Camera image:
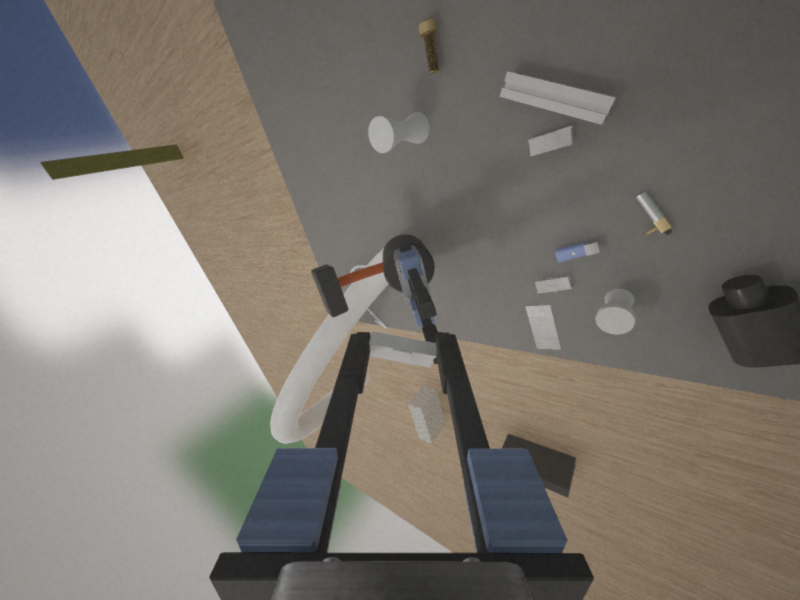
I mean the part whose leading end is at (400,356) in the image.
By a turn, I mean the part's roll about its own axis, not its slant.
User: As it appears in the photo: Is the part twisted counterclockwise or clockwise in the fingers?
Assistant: Clockwise
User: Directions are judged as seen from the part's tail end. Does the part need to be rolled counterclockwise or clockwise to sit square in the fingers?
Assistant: Counterclockwise
